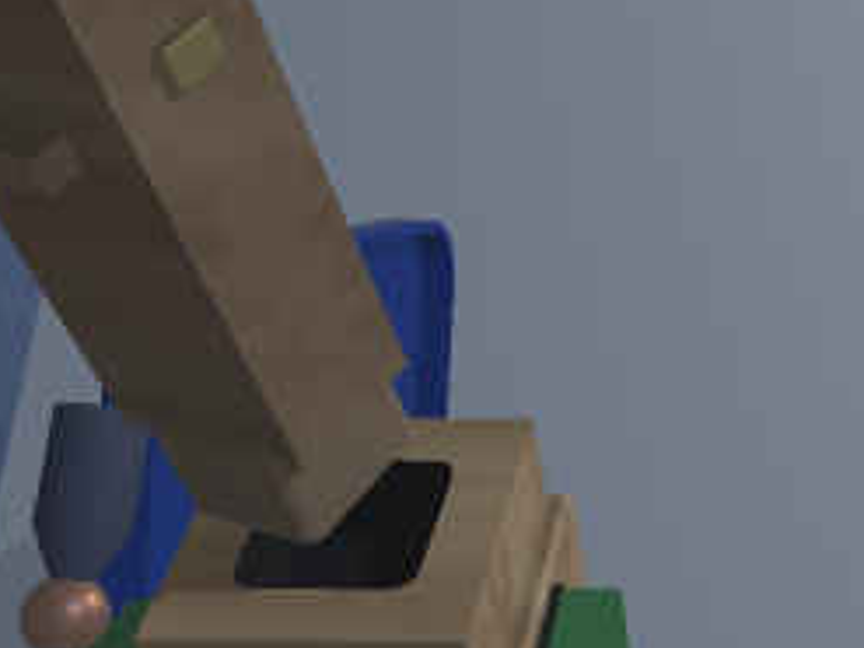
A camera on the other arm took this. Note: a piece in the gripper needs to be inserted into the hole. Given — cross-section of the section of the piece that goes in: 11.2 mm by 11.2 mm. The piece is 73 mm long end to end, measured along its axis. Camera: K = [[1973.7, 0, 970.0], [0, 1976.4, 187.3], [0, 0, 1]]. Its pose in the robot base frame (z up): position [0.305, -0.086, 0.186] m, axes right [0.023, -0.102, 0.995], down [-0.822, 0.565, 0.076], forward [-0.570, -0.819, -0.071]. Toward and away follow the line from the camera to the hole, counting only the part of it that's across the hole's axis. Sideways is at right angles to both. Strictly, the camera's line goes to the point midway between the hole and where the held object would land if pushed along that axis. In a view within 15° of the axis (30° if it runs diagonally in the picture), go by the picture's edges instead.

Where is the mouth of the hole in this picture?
[346, 521]
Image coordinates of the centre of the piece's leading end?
[308, 473]
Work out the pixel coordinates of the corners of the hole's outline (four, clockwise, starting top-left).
[283, 458], [458, 460], [413, 589], [224, 588]
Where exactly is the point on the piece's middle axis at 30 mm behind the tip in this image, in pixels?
[123, 121]
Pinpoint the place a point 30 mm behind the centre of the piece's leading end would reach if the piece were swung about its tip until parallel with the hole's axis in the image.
[207, 102]
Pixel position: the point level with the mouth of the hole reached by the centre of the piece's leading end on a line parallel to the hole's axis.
[321, 522]
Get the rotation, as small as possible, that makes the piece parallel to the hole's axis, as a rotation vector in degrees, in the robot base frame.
[0, -9, -4]
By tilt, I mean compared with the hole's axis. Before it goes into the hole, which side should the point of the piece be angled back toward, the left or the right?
It should be angled back toward the left.
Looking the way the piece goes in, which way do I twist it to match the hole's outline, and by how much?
Counterclockwise, 25°
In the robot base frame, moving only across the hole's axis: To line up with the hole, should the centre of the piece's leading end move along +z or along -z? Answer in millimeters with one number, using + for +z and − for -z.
+1.7
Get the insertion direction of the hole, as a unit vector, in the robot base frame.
[-1.00, 0.00, 0.03]
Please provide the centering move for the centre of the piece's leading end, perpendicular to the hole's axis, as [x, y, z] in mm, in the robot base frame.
[0.1, -0.2, 1.7]
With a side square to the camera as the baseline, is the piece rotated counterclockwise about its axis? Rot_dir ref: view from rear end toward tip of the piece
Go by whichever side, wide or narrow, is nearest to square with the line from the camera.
yes
